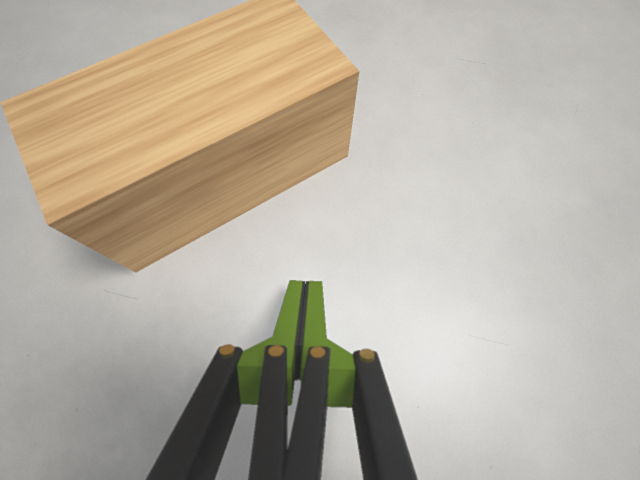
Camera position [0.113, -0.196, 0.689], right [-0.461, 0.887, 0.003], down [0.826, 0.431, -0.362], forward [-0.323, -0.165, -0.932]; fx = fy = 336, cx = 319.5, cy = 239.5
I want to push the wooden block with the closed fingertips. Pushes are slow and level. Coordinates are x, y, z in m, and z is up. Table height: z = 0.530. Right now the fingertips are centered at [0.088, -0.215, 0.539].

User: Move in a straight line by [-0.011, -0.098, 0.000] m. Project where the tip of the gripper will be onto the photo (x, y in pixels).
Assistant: [145, 188]

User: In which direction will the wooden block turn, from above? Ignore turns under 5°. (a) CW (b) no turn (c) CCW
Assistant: a
